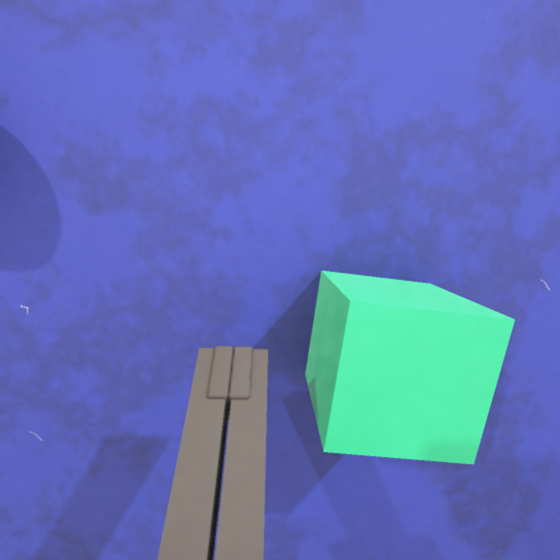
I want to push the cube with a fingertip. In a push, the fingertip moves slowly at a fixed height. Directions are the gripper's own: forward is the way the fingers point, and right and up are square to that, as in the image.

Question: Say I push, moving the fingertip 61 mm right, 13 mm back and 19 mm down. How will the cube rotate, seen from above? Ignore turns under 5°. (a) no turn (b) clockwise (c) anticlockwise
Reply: c
